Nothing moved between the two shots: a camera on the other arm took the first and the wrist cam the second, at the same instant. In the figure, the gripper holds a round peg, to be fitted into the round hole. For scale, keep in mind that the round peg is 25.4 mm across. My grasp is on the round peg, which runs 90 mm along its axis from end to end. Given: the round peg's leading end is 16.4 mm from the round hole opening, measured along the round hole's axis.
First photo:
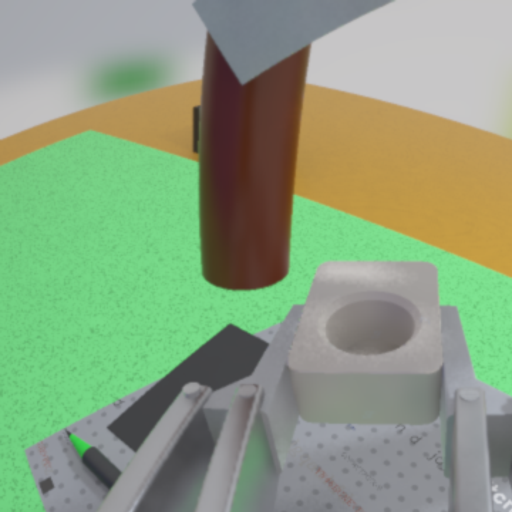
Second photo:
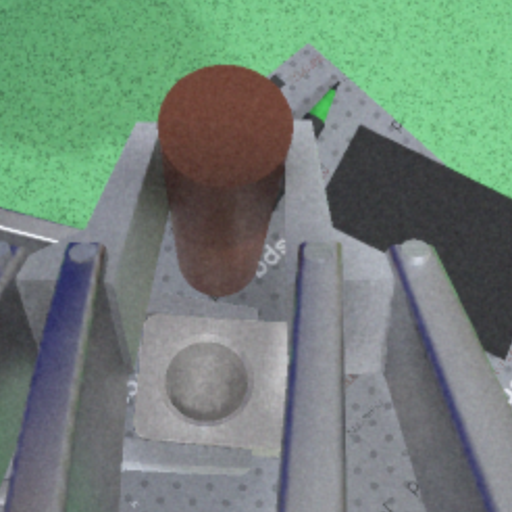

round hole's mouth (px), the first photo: (369, 320)
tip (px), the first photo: (245, 267)
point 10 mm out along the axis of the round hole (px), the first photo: (367, 291)
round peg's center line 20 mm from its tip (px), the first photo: (245, 200)
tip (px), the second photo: (218, 256)
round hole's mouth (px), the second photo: (205, 379)
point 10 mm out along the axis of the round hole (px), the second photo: (203, 371)
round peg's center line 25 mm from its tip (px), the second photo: (219, 231)
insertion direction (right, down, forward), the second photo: [-0.12, 0.54, 0.84]
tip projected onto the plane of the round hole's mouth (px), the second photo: (220, 277)
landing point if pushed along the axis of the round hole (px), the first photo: (255, 315)

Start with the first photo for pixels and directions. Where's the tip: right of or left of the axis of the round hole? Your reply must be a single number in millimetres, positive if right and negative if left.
-32.9

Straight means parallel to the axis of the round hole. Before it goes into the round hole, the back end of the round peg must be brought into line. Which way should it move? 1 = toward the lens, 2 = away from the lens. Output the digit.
1

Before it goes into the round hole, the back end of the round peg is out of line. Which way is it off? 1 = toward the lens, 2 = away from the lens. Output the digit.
2

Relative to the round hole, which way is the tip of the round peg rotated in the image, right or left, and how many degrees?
Left, 10 degrees

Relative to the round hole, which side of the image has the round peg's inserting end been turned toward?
Left

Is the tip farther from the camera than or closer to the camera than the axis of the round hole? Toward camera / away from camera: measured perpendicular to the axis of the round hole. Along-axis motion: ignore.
farther

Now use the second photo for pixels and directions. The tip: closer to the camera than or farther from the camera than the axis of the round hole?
farther

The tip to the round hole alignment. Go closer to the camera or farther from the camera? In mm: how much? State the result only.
33.2 mm closer
